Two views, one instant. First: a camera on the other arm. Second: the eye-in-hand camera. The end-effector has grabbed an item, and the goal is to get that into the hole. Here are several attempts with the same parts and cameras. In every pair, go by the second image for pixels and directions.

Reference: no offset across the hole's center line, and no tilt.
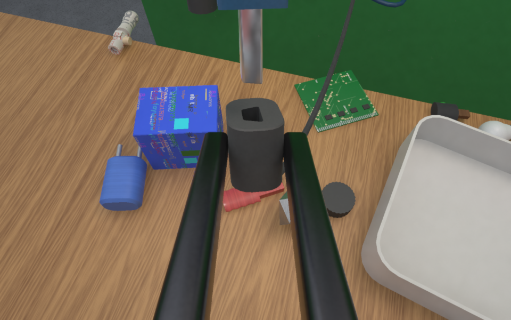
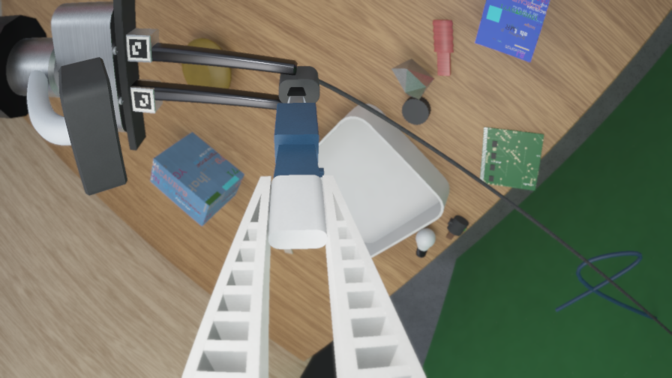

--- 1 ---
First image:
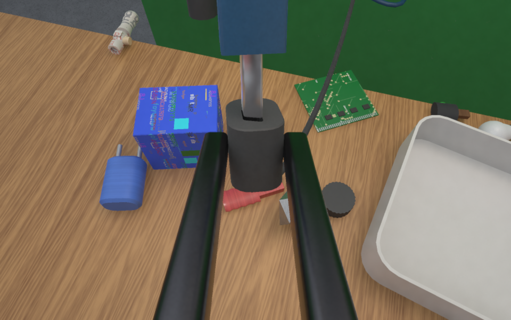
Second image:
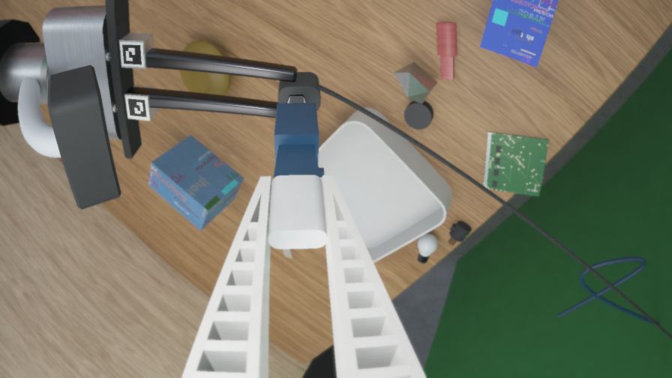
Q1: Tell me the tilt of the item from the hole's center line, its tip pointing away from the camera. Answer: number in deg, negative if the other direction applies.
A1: 0.1
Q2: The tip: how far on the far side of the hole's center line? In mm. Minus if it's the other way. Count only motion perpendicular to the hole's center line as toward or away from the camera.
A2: 0.0
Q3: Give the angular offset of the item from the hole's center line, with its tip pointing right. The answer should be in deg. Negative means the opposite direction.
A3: 0.0
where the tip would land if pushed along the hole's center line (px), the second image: (296, 99)
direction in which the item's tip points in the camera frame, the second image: [-0.08, -0.65, 0.76]

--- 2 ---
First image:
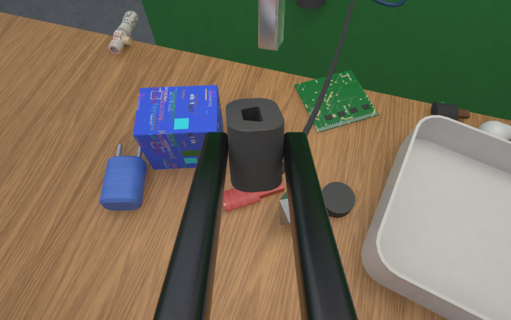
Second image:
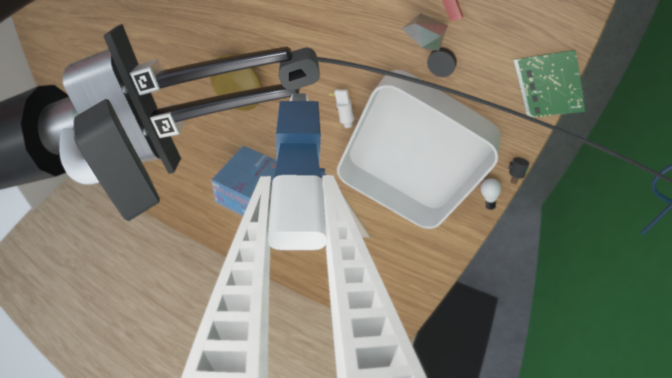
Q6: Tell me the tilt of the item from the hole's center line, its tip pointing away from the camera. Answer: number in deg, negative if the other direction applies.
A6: -1.1
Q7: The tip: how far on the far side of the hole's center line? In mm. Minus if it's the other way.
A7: 5.1
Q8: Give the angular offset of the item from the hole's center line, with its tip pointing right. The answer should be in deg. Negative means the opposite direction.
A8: 0.8
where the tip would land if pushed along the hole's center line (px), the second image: (299, 82)
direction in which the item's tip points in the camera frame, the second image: [-0.07, -0.67, 0.74]

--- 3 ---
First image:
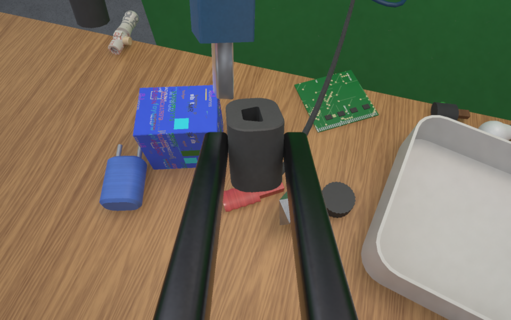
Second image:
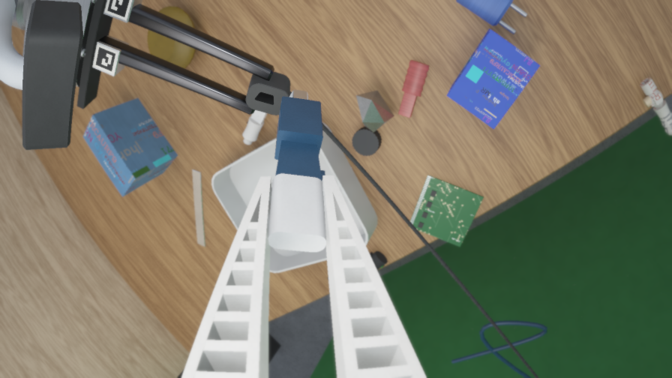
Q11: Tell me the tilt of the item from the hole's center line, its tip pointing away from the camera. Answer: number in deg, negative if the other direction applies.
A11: -2.3
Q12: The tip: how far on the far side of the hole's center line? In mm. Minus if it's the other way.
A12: -3.8
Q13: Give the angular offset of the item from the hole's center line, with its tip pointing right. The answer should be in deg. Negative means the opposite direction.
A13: 0.7
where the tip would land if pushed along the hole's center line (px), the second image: (299, 94)
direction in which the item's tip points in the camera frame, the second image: [-0.06, -0.68, 0.73]

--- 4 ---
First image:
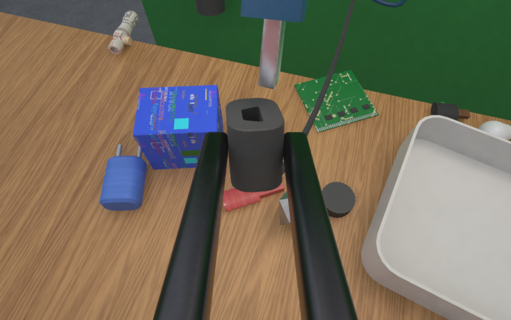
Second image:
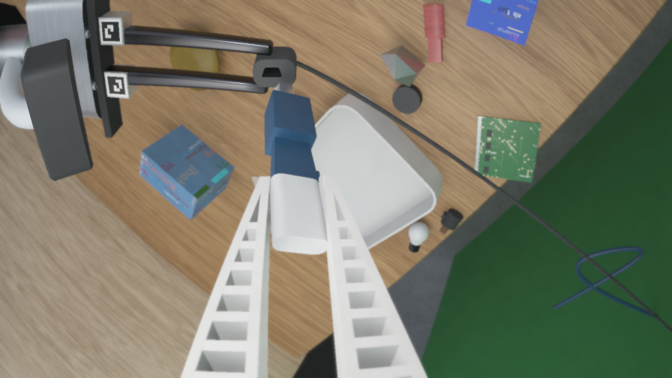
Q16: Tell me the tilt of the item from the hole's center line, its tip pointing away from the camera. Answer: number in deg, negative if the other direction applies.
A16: -5.4
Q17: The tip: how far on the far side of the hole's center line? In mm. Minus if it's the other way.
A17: 5.2
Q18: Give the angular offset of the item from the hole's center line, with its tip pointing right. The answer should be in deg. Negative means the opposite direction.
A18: -4.7
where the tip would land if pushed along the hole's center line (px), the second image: (285, 82)
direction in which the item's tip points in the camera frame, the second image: [-0.15, -0.73, 0.67]
